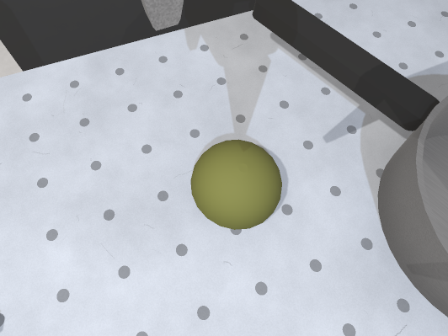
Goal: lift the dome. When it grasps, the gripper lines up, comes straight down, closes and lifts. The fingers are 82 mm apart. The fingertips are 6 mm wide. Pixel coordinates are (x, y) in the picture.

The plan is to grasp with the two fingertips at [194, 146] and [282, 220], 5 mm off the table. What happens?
It's held firmly, and lifts cleanly.
